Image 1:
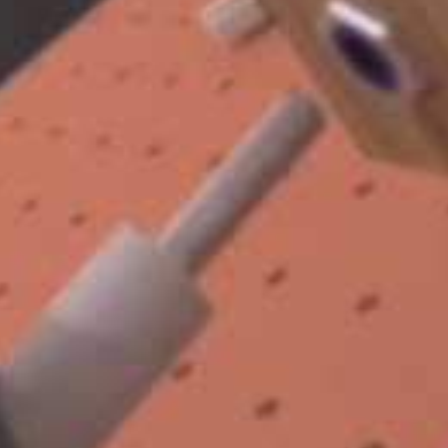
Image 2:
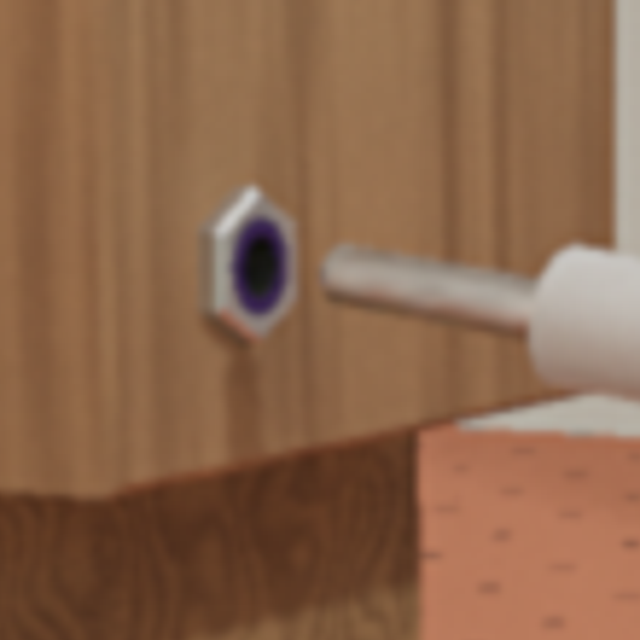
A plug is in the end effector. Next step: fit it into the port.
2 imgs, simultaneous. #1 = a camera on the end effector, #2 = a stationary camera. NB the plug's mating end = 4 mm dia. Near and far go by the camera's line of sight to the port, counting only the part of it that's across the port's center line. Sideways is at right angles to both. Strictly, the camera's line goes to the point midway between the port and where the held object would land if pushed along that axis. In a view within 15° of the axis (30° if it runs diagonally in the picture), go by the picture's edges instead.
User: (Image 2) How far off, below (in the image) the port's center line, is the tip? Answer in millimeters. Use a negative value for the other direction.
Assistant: 0.2
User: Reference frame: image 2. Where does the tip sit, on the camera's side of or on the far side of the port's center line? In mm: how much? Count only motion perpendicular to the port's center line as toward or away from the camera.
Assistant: 0.6 mm to the camera's side
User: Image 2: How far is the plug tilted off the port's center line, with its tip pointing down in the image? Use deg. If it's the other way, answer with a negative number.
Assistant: -7
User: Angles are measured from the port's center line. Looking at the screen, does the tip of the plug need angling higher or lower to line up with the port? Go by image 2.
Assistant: Lower
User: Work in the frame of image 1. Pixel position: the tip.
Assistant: (309, 104)
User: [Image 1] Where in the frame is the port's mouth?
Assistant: (364, 58)
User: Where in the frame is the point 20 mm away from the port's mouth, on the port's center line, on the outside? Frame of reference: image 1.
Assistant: (190, 213)
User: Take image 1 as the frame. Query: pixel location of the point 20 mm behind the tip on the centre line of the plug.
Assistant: (148, 290)
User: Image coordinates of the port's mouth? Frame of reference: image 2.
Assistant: (260, 266)
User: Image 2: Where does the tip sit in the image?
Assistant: (332, 272)
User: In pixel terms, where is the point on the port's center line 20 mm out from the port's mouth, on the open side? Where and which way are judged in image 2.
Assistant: (517, 278)
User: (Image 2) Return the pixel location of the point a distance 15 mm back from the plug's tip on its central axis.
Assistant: (526, 309)
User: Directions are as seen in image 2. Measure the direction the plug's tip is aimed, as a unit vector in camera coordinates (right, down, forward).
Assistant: [-0.87, -0.18, 0.46]
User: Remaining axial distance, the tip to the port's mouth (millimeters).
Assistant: 6.1 mm
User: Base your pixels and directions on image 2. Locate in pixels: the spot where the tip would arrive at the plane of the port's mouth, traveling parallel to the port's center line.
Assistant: (255, 268)
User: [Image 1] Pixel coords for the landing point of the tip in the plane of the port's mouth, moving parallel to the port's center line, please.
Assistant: (360, 58)
